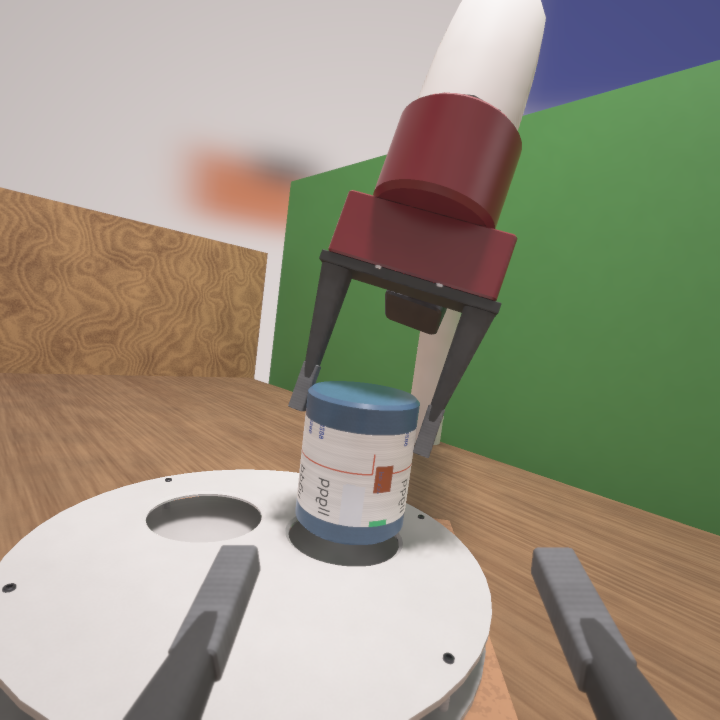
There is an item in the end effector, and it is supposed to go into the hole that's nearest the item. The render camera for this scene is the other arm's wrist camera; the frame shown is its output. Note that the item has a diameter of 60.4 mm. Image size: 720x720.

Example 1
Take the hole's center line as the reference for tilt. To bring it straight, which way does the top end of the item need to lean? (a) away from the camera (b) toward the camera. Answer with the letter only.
a

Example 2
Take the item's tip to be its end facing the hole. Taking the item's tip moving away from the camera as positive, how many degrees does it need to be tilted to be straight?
-3°

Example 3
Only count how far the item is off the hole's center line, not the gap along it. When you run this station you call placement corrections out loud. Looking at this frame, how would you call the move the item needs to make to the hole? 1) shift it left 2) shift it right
1
